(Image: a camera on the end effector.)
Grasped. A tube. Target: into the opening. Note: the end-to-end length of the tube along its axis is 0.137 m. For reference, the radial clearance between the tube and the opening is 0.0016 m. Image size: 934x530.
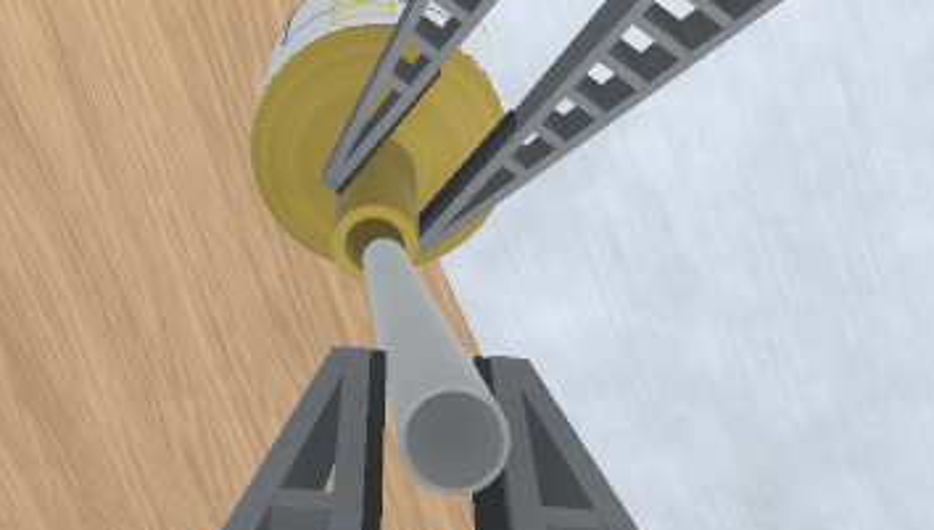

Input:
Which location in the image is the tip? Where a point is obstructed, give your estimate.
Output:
(384, 259)

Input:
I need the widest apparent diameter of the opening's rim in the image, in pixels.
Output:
61 px

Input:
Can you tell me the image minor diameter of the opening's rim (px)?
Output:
55 px

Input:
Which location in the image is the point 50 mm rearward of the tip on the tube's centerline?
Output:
(396, 291)

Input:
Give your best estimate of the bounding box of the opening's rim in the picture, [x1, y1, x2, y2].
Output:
[344, 217, 404, 272]

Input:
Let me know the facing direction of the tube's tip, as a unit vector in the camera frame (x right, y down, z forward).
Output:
[0.03, -0.03, 1.00]

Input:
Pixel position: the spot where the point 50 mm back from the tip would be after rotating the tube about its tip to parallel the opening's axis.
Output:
(377, 436)

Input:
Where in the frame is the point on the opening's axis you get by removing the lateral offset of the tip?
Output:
(372, 279)

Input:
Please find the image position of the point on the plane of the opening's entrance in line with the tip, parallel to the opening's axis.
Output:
(385, 225)

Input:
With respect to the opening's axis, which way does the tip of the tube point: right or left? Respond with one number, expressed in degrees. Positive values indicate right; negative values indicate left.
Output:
-1.7

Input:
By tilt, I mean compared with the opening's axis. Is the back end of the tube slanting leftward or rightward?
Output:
It slants rightward.

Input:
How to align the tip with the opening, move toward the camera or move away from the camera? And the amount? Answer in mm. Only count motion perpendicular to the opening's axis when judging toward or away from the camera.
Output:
away, 3 mm

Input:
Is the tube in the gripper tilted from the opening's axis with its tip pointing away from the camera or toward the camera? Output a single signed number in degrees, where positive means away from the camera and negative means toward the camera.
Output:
20.5

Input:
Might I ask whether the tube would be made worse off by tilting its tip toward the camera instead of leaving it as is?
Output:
No
